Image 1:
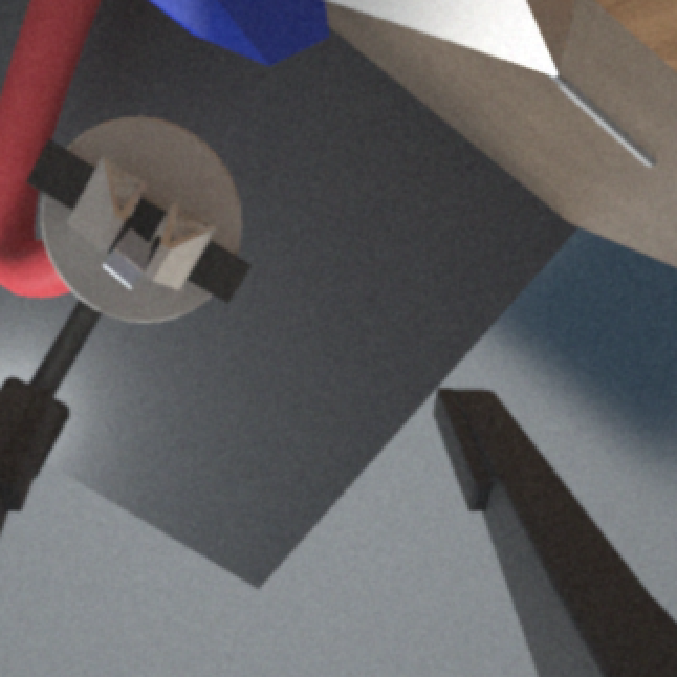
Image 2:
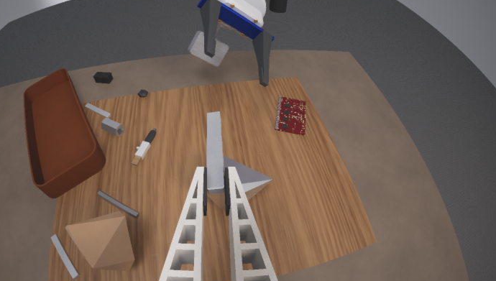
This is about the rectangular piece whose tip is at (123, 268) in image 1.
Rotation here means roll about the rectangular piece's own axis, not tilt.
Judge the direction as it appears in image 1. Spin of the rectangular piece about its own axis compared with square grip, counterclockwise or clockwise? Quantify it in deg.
9° clockwise
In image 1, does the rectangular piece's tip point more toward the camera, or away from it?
toward
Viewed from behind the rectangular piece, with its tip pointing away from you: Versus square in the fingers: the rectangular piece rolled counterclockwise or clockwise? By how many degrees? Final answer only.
9° counterclockwise
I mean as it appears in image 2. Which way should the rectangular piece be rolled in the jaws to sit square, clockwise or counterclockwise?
clockwise
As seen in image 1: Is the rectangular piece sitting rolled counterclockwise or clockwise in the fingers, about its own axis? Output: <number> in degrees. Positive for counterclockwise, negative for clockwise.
-9
